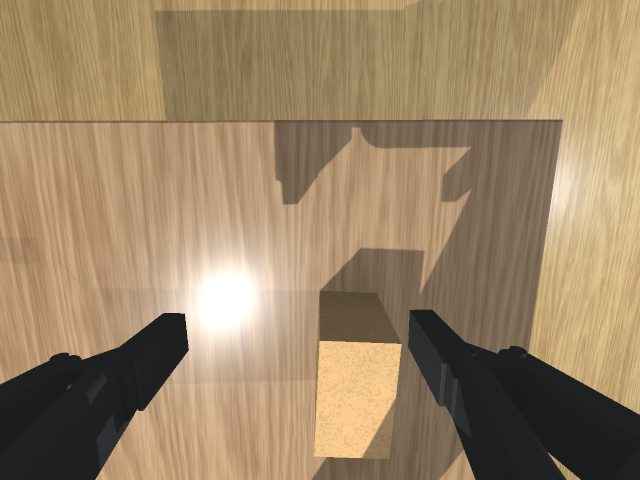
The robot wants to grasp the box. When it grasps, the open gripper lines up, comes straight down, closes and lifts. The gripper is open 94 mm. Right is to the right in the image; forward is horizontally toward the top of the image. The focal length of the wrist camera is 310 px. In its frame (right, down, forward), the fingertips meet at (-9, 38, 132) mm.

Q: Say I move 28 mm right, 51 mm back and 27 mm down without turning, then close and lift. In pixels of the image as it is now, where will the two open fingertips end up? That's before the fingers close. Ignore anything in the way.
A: (268, 393) and (441, 391)

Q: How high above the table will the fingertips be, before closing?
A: 81 mm

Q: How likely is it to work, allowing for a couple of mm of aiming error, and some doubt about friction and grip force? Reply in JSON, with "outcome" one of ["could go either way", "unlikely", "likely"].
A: {"outcome": "unlikely"}

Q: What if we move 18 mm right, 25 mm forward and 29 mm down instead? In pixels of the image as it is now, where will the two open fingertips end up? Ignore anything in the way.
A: (243, 257) and (431, 255)

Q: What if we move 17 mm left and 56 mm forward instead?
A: (132, 200) and (374, 196)
